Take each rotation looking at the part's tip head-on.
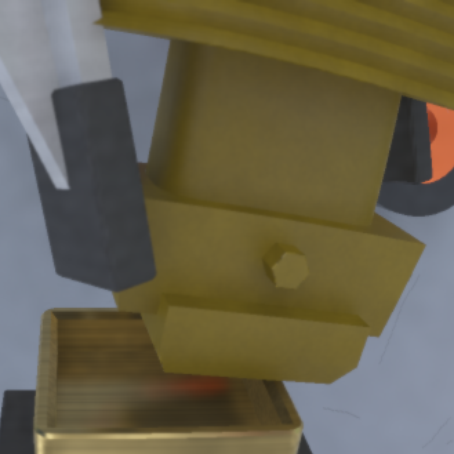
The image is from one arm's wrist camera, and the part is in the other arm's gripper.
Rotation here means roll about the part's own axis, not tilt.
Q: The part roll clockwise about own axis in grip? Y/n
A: no
